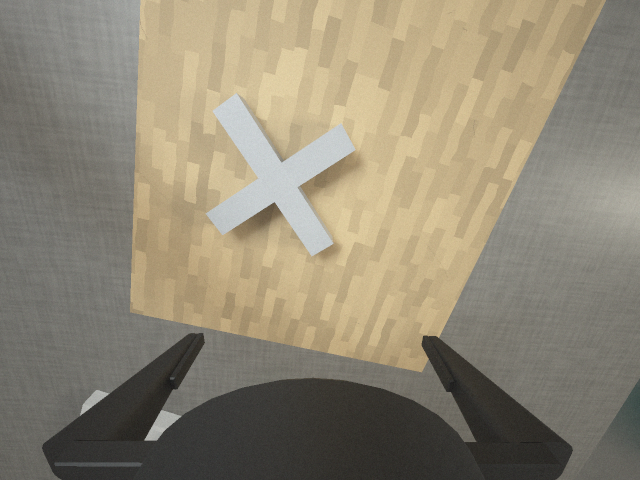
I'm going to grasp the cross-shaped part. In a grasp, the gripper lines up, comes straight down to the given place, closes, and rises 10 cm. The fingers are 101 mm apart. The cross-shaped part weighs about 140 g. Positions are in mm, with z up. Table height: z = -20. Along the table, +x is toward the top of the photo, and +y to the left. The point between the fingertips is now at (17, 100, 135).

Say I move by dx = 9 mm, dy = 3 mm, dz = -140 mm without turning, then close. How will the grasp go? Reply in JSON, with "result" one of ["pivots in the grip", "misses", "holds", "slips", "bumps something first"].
{"result": "pivots in the grip"}

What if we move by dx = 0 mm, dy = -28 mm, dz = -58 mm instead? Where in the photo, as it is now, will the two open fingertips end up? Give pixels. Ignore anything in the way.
(281, 278) and (429, 281)

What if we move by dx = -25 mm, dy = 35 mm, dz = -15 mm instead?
(157, 356) and (342, 358)

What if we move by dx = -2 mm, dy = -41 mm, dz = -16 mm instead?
(296, 319) and (486, 321)

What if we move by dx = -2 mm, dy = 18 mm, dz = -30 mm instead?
(195, 304) and (371, 307)

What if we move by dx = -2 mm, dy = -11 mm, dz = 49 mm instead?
(172, 457) and (521, 458)

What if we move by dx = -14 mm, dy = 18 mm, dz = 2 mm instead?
(167, 364) and (381, 366)

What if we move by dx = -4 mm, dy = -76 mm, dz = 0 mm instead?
(368, 343) and (580, 345)

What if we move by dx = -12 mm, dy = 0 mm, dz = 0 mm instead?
(208, 357) and (418, 359)
